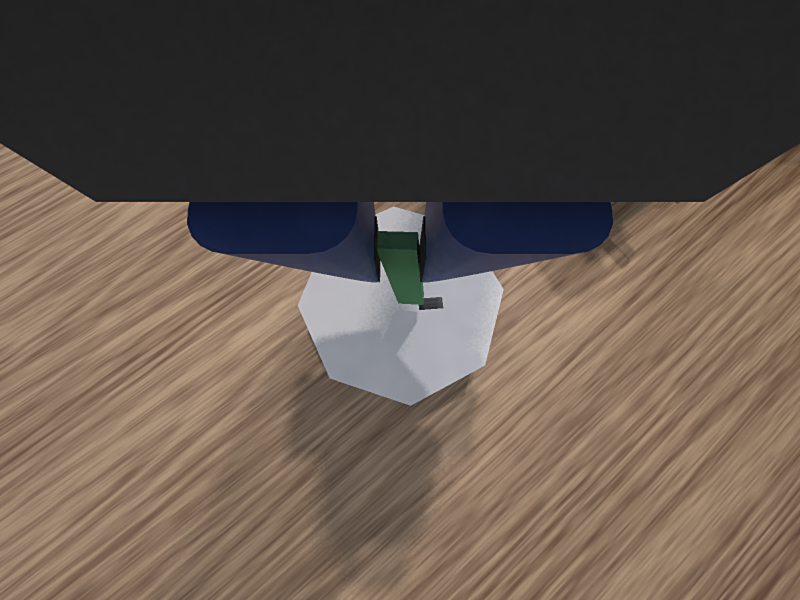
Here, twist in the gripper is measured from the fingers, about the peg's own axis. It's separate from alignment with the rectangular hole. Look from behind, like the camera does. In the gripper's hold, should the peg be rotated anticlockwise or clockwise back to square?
It should be rotated anticlockwise by 5 degrees.
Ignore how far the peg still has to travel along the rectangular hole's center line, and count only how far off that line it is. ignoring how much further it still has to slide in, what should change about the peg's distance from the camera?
make it farther
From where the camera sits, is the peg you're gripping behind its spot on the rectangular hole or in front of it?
In front
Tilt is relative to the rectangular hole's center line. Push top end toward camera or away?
away
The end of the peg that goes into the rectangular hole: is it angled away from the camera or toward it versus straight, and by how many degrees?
Away from the camera, 2°
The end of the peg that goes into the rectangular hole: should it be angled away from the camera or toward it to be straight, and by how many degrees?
Toward the camera, 2°
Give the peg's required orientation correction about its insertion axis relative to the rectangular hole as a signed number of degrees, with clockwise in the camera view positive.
-10°
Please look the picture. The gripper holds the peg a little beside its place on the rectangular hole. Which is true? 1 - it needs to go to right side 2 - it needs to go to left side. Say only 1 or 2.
1
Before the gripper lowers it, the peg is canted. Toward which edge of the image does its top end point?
Left
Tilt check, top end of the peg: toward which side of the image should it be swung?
Right
